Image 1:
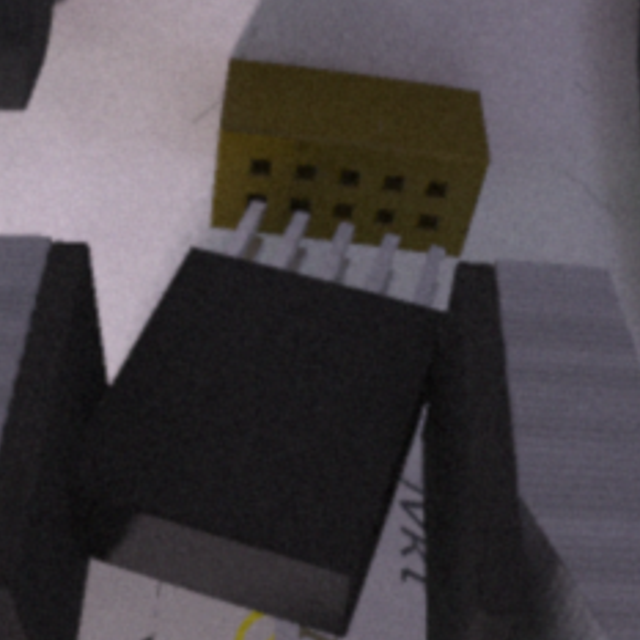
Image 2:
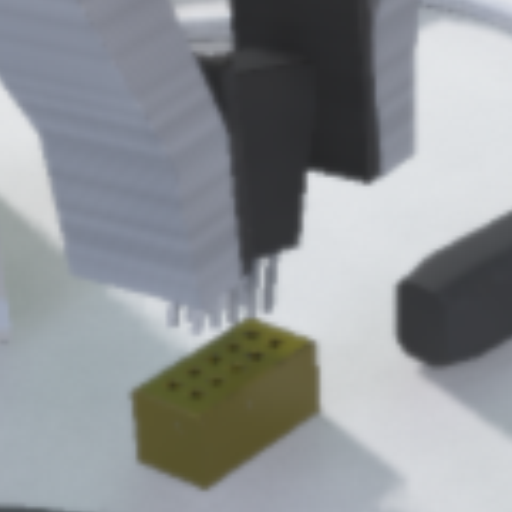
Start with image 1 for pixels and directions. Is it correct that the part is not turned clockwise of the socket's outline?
Yes
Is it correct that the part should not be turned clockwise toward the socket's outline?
No
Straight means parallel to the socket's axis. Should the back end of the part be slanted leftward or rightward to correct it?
It should be slanted rightward.
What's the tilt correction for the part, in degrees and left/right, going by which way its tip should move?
16° left
